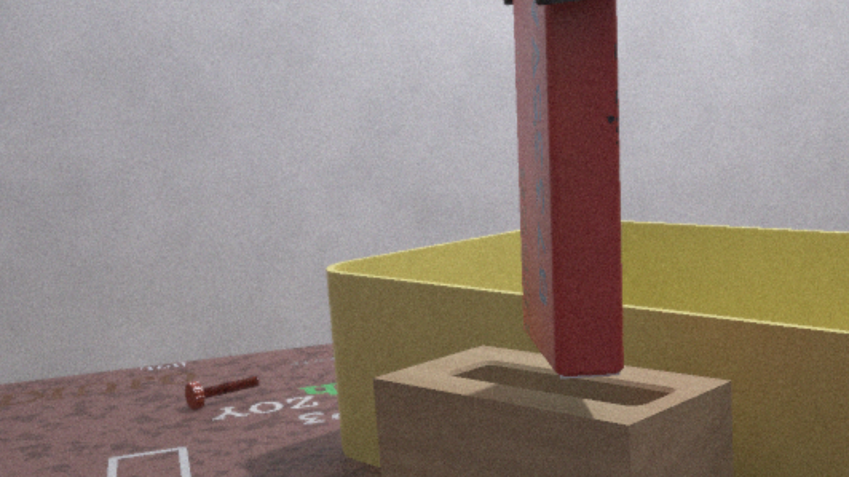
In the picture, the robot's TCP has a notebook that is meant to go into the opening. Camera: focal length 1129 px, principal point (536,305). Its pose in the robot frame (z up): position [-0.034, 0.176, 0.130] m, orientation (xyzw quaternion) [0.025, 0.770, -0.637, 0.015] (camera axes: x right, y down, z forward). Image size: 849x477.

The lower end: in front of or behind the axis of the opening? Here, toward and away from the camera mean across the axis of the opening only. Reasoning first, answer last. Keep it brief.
Lower end at (568,352), opening at (555,381)
Gap along the axis ≈ 11.2 mm
Pushed straight in, it lands at (571,399)
Its miss has a component of 19.3 px toward the viewer
Scale that way ≈ 1.11 px/mm
Offset = 19.3 / 1.11 = 17.4 mm
=> In front
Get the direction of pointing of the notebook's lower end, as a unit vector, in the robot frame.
[0.03, 0.04, -1.00]
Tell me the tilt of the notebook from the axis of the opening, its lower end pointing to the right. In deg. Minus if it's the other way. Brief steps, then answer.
Lower end at (568,352)
50 mm back along its center line: (562,129)
If it were straight, that would be at (557,129)
The difference has a component of 5.6 px to the right
At about 4.56 px/mm, that's 5.6 / 4.56 = 1.2 mm
Its tail end leans asin(1.2 / 50) = 1° that way, so its lower end points to the left
=> -1
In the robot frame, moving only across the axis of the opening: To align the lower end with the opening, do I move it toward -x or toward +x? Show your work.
Move to the right ≈ -3.5 mm, along [-1.00, 0.03, 0.00]
Move away from the viewer ≈ 17.4 mm, along [-0.03, -1.00, 0.00]
x: -3.5 × -1.0 + 17.4 × -0.03 = 3.0 mm
=> +x
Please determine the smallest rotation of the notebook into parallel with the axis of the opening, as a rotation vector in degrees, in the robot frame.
[-2, 1, 0]
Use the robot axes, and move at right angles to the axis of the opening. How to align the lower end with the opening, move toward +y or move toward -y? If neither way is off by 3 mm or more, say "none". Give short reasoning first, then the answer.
Move to the right ≈ -3.5 mm, along [-1.00, 0.03, 0.00]
Move away from the viewer ≈ 17.4 mm, along [-0.03, -1.00, 0.00]
y: -3.5 × 0.03 + 17.4 × -1.0 = -17.5 mm
=> -y
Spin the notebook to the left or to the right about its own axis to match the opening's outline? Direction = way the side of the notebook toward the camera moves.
Right
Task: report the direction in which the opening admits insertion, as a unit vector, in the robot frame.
[0.00, 0.00, -1.00]
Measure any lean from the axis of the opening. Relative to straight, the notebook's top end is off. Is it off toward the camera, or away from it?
away
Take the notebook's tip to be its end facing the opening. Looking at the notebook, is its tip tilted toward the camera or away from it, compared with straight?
toward
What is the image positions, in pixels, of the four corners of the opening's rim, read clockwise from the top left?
(445,373), (488,360), (676,389), (636,406)
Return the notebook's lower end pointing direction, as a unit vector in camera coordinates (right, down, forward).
[0.03, 0.99, 0.14]
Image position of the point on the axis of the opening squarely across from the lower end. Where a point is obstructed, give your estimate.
(553,336)
